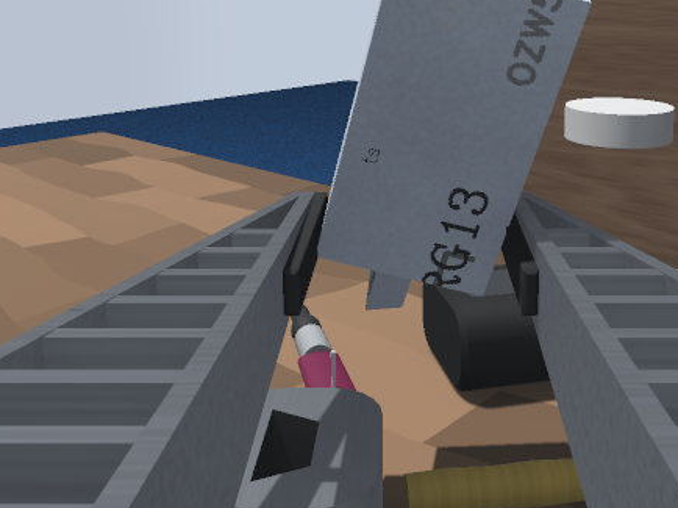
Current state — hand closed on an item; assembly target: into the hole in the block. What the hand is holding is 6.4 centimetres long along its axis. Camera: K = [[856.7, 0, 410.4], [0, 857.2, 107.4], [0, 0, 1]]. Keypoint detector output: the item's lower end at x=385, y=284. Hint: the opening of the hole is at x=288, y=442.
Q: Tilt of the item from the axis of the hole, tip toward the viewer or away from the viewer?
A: Away

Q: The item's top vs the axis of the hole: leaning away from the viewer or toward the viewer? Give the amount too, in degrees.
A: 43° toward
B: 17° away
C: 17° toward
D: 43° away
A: C

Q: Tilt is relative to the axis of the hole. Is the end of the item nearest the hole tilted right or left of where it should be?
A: left

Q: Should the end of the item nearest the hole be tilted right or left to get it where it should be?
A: right

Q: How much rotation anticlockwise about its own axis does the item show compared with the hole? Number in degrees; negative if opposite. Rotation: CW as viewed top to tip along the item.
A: 0

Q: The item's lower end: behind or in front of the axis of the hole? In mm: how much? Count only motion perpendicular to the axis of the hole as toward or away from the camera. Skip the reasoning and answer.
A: Behind, 24.1 mm

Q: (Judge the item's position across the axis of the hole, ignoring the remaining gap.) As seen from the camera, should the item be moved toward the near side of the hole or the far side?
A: near

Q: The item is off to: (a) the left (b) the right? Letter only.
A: b

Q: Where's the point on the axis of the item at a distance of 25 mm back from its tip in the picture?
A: x=421, y=168

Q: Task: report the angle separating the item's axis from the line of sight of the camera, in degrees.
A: 54°

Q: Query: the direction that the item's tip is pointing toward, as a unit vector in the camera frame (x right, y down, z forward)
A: [-0.25, 0.87, 0.42]

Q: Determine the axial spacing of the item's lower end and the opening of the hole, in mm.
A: 16.0 mm

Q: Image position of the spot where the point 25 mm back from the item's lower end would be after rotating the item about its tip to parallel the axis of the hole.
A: x=385, y=149

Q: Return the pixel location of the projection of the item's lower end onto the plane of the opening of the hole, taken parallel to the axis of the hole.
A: x=386, y=367
